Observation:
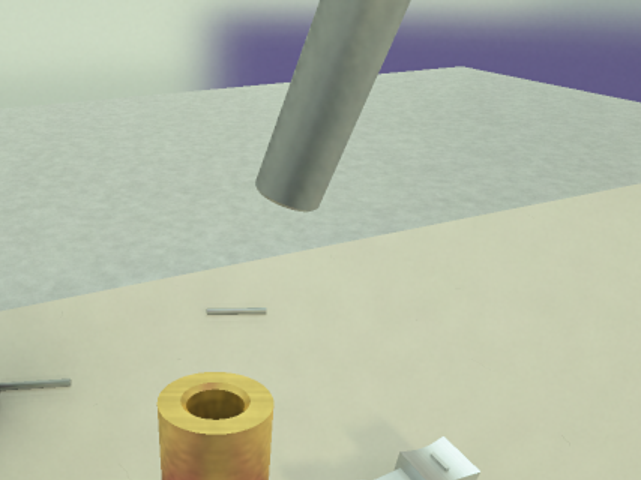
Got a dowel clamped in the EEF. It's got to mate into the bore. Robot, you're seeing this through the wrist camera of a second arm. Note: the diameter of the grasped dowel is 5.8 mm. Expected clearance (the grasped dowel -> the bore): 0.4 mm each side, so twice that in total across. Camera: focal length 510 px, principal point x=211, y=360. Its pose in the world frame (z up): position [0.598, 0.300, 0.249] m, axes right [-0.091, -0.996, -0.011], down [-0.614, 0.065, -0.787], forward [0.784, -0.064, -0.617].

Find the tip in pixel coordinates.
x=285, y=197

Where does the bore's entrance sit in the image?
x=215, y=399

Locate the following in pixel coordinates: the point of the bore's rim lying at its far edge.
x=217, y=385

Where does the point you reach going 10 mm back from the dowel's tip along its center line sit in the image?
x=336, y=70

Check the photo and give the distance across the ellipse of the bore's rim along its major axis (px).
59 px

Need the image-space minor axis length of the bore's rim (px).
31 px

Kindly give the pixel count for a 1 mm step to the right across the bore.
8.9

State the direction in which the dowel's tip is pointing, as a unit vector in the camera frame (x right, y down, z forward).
[-0.29, 0.75, 0.59]

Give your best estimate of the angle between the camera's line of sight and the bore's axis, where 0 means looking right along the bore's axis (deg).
57.9 degrees

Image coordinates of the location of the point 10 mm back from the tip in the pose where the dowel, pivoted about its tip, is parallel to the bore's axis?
x=294, y=62

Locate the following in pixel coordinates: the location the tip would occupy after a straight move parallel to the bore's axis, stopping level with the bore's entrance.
x=271, y=417

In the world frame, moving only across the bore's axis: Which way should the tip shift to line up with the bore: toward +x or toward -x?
+x

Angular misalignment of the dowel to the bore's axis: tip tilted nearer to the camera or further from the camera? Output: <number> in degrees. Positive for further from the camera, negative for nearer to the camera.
9.4

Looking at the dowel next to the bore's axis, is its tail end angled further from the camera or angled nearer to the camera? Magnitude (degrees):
Nearer, 9.4 degrees

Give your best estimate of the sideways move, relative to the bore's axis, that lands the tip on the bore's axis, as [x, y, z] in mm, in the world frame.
[4.0, 5.6, -0.6]

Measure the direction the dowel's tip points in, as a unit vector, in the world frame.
[0.03, 0.30, -0.95]

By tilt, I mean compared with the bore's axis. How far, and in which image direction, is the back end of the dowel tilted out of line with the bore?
17.6° to the right

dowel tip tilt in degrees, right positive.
-17.6

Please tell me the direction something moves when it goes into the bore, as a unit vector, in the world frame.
[-0.18, 0.03, -0.98]

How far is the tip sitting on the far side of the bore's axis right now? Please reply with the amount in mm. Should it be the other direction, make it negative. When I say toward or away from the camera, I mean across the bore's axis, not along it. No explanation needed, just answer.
-3.1
